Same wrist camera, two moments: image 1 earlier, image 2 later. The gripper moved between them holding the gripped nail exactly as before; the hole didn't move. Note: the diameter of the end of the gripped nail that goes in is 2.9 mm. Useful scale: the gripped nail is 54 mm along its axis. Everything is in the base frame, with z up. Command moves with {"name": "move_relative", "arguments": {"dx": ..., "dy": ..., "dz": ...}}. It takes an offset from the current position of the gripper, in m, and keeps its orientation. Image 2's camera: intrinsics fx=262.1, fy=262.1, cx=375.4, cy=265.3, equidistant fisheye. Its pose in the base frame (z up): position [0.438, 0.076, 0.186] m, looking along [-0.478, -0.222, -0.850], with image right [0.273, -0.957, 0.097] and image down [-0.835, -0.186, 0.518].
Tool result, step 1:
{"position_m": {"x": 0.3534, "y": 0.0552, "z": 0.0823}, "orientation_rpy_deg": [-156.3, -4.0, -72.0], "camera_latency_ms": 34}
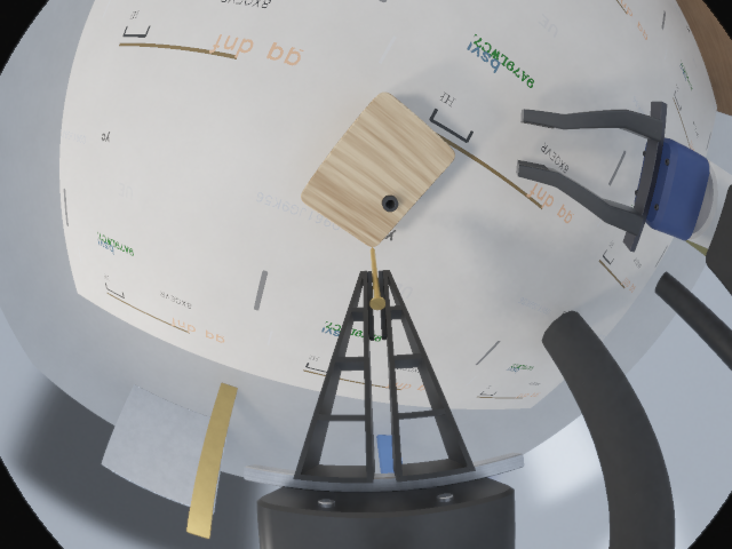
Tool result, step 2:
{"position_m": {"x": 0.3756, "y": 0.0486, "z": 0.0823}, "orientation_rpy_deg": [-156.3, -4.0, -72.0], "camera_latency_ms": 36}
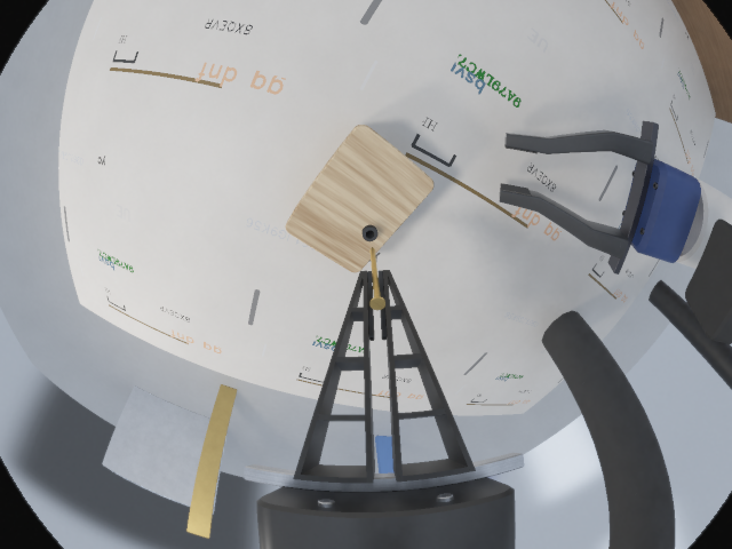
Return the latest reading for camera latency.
36 ms
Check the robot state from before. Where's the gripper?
{"x": 0.3756, "y": 0.0486, "z": 0.0823}
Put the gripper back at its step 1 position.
{"name": "move_relative", "arguments": {"dx": -0.0222, "dy": 0.0066, "dz": 0.0000}}
